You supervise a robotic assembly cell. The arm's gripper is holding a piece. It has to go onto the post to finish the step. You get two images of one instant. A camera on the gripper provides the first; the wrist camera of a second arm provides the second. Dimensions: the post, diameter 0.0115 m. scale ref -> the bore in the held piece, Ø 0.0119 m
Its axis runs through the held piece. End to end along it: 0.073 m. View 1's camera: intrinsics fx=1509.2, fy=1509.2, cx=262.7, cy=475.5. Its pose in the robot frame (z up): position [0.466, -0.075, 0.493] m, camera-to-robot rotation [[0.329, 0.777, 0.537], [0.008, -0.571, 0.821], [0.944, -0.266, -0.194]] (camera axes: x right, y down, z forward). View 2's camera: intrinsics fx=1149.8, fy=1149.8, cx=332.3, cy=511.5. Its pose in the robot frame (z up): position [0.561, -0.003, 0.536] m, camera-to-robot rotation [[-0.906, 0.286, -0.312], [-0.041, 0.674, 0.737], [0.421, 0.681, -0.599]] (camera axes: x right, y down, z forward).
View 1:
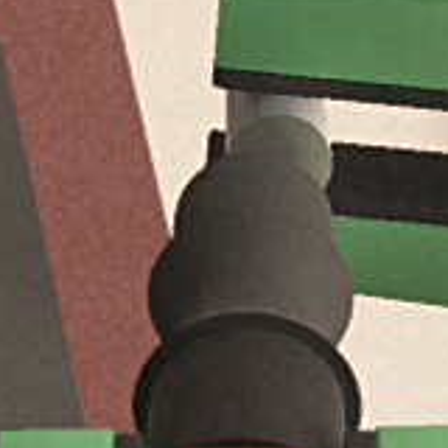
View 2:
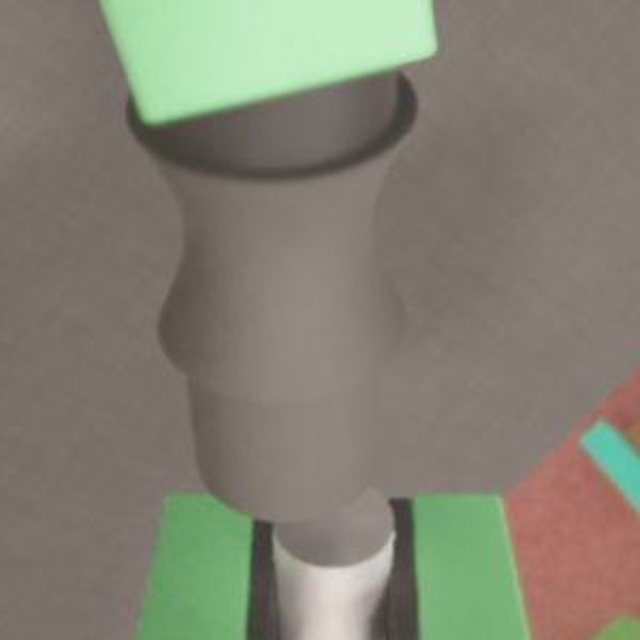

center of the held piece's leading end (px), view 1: (253, 223)
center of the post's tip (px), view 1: (279, 164)
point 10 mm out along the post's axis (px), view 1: (281, 207)
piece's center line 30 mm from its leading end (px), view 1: (248, 382)
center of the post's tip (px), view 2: (333, 521)
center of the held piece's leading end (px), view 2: (288, 456)
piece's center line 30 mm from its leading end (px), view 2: (275, 161)
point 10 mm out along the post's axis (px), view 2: (333, 447)
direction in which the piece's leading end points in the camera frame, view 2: [0.00, 0.67, 0.74]
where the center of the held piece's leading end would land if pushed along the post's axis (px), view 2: (290, 501)
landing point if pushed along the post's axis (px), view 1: (252, 197)
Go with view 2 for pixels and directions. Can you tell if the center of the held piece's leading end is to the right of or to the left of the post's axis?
left
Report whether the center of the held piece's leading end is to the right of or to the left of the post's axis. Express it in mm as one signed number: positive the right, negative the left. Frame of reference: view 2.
-4.0
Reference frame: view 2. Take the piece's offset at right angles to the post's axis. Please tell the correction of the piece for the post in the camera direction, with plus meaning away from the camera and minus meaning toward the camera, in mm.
-2.6 mm
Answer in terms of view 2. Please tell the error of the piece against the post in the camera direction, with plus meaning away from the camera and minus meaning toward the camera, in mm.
+2.6 mm
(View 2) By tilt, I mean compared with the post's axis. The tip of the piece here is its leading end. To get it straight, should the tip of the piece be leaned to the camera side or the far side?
Lean it 2° to the far side.
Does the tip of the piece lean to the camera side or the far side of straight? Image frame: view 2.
It leans to the camera side, by 2°.
